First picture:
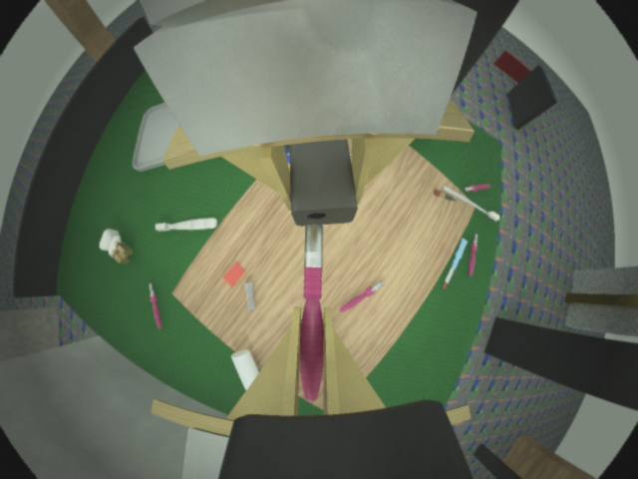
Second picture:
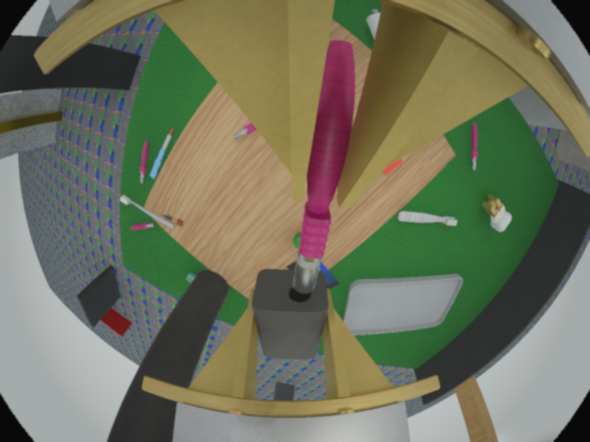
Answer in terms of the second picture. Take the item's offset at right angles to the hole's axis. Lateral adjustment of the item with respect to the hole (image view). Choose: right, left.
Left
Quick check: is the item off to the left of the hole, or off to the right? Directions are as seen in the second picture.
It's off to the right.
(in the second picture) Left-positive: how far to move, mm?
1.4 mm
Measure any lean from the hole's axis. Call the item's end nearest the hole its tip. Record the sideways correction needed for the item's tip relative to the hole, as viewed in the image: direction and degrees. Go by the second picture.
Right, 4.9°
